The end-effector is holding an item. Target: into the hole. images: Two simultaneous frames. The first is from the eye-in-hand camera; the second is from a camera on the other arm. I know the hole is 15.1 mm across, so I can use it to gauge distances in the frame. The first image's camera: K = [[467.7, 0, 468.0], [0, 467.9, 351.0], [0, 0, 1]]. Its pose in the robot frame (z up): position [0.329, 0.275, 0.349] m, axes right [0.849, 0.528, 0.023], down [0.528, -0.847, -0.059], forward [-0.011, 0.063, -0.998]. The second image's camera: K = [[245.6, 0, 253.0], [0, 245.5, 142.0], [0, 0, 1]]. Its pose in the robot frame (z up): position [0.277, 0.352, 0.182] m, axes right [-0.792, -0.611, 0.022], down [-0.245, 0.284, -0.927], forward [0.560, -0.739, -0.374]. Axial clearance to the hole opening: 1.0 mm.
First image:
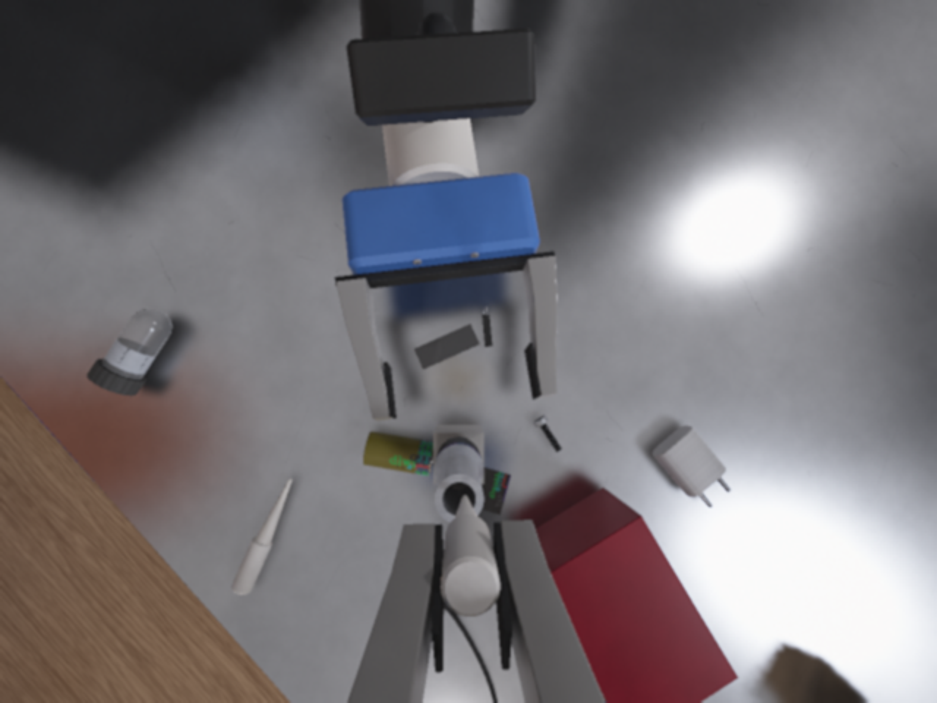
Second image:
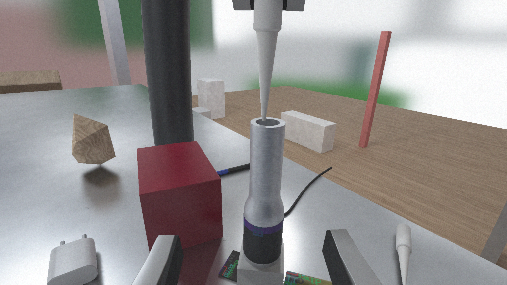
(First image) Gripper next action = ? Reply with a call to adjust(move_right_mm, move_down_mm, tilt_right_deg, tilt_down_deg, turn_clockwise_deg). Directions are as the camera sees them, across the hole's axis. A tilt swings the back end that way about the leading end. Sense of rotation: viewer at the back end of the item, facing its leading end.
adjust(-2.5, 0.7, 0, 0, 0)
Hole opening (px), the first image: (459,499)
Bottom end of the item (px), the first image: (464,498)
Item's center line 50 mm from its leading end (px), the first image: (467,535)
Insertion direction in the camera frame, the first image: [-0.02, 0.06, 1.00]
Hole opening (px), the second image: (267,122)
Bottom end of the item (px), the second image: (263,120)
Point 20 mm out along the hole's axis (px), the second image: (269,89)
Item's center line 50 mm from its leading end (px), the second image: (267,31)
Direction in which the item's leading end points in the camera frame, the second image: [-0.02, 0.93, 0.37]
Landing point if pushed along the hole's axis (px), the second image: (263,122)
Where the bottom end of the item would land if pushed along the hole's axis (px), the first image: (464,497)
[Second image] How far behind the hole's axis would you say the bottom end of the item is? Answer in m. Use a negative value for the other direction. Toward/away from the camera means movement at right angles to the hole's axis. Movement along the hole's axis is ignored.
-0.0006
